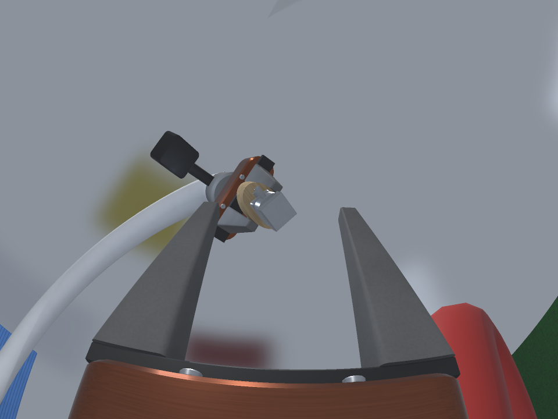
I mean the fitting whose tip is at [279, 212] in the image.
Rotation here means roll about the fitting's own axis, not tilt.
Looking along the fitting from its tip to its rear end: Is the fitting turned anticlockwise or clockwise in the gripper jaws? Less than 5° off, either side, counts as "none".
Clockwise
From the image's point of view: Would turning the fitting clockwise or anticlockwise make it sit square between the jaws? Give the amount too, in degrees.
Anticlockwise, 18°
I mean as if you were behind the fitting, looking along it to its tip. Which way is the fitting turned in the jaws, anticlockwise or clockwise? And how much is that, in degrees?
Anticlockwise, 18°
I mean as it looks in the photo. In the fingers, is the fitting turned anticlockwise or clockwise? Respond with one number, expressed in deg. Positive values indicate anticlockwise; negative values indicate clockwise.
-18
